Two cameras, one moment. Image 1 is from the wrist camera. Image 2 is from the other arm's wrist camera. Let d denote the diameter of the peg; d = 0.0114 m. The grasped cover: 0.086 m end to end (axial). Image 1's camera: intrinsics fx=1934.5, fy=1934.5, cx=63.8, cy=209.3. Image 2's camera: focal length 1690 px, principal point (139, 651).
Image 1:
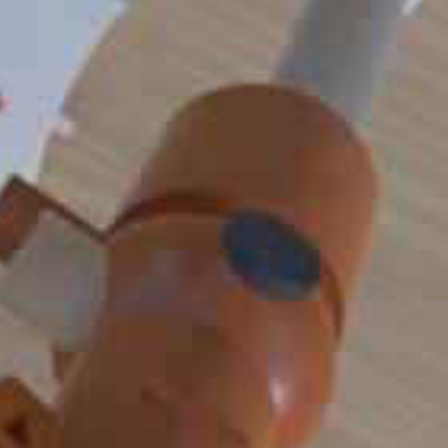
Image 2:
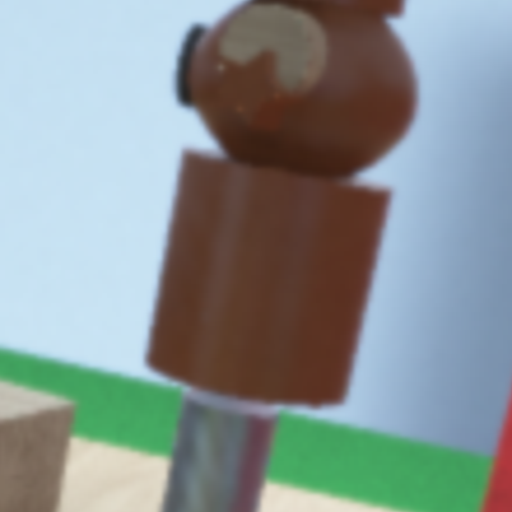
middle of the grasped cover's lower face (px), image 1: (261, 190)
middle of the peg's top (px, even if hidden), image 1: (287, 176)
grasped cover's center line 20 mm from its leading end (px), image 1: (221, 285)
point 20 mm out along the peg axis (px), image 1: (249, 270)
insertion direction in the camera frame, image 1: [0.27, -0.44, 0.85]
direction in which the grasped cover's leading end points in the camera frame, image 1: [0.27, -0.44, 0.86]
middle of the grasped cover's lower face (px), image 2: (244, 381)
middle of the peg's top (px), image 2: (231, 402)
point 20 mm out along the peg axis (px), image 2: (267, 226)
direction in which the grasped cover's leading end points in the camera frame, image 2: [-0.18, 0.93, 0.33]
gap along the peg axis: 3 mm
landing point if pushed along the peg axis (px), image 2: (239, 406)
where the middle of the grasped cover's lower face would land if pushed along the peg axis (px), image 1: (266, 177)
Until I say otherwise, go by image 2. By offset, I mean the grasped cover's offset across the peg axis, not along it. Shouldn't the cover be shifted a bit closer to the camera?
No
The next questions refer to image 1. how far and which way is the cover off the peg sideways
2 mm left
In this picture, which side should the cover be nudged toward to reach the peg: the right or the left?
It should be nudged toward the right.
